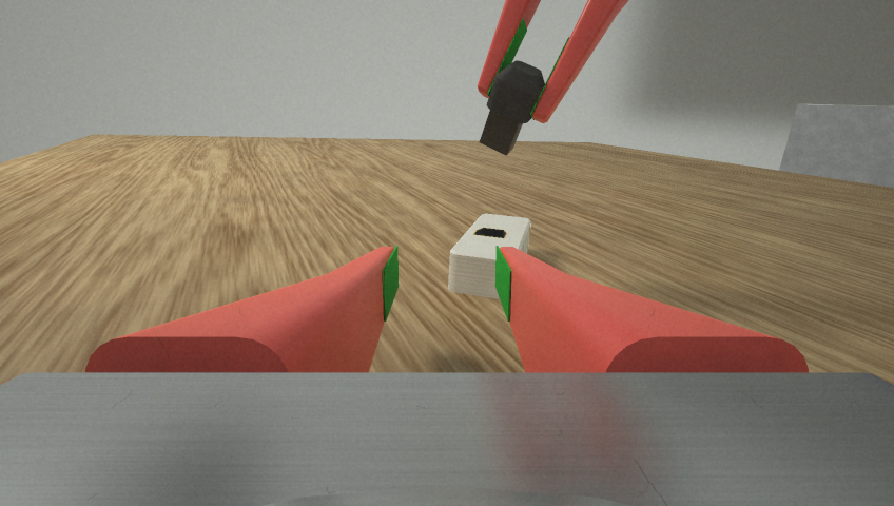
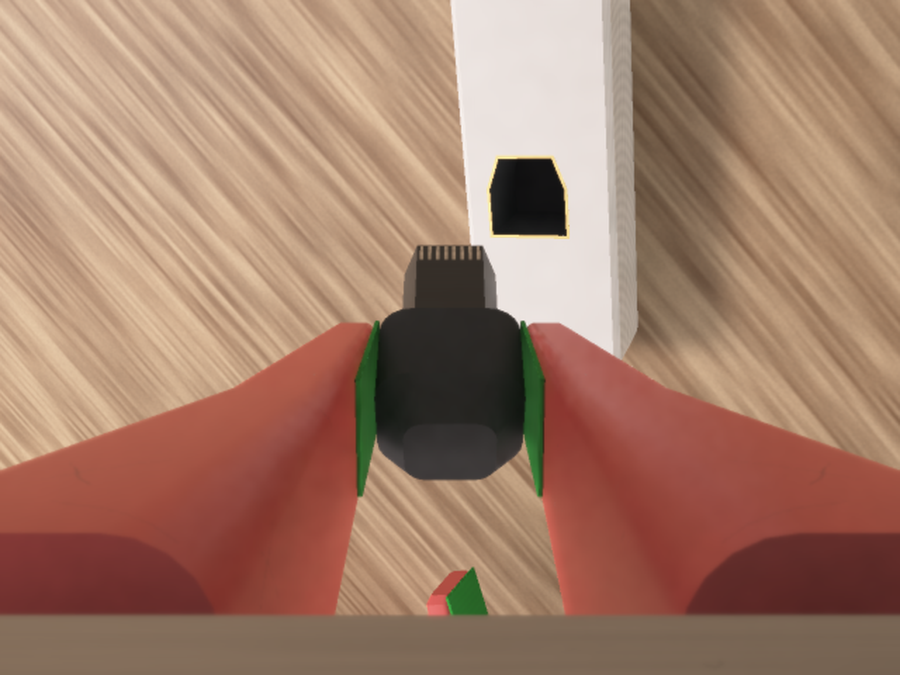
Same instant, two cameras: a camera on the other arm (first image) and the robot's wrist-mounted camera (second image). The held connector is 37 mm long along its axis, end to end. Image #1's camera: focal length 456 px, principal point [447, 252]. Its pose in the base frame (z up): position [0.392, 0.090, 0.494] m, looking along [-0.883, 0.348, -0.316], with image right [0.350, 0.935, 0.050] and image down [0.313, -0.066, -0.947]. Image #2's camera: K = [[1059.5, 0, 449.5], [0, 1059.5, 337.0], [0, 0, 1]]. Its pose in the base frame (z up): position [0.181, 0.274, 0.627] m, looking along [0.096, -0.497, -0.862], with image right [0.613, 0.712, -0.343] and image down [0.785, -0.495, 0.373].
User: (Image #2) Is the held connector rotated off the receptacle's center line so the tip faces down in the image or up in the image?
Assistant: Up
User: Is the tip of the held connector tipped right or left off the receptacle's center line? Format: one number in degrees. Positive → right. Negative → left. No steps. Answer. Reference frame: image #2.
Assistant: -19
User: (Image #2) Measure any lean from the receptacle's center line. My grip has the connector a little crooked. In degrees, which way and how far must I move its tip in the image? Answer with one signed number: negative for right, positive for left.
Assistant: -19°
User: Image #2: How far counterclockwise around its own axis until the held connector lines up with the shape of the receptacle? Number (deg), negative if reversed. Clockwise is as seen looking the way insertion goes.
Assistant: 8
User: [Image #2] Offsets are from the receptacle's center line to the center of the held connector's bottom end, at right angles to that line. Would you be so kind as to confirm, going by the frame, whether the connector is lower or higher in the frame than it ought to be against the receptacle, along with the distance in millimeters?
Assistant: Lower, 2 mm
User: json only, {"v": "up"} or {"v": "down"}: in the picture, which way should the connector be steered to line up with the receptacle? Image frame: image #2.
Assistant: {"v": "up"}
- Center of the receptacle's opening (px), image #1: [491, 232]
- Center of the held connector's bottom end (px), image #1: [498, 143]
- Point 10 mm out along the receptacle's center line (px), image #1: [492, 213]
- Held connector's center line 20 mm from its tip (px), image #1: [512, 105]
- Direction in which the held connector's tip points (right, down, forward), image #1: [-0.25, 0.71, 0.66]
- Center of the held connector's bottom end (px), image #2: [449, 281]
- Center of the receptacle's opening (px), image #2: [527, 197]
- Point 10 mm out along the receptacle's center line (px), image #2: [512, 211]
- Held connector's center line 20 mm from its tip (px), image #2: [449, 365]
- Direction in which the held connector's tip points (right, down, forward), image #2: [0.00, -0.66, 0.75]
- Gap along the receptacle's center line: 45 mm
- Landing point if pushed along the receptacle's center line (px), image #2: [527, 207]
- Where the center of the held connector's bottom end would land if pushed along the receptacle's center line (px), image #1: [490, 233]
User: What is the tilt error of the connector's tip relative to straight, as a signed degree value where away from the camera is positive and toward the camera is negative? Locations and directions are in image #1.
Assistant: +23°
